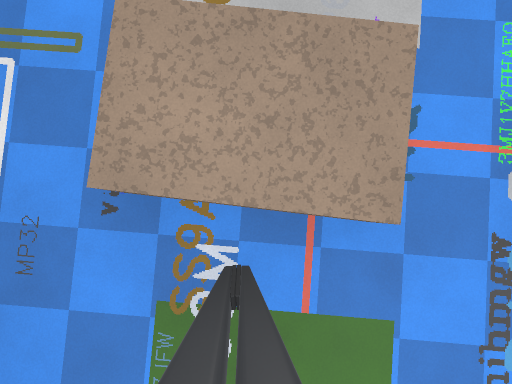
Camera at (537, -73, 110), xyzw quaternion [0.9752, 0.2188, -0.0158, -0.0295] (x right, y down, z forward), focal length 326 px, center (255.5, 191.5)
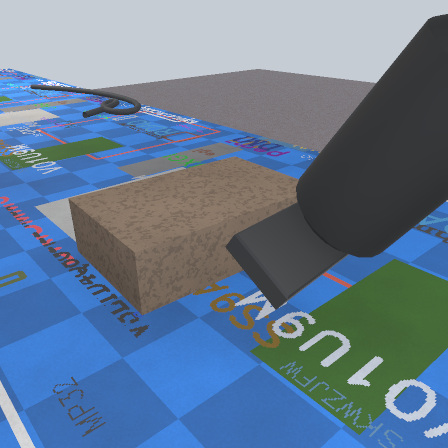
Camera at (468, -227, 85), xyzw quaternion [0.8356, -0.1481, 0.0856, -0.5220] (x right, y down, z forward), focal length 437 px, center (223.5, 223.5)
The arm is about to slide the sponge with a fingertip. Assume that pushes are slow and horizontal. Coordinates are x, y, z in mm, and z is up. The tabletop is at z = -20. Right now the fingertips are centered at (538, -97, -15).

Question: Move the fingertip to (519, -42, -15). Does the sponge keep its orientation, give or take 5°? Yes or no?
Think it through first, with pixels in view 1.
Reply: The push goes from (237, 271) to (253, 120).
In view 1, it goes mostly up.
The center of mass is at (254, 118). Projected to the push's height, it's at (255, 124).
The push's line passes through the center of mass.
Pushing up, through the center of mass, slides it with almost no turn.
Answer: Yes

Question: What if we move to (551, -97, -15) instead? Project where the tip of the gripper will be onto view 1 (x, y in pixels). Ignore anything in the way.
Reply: (269, 286)
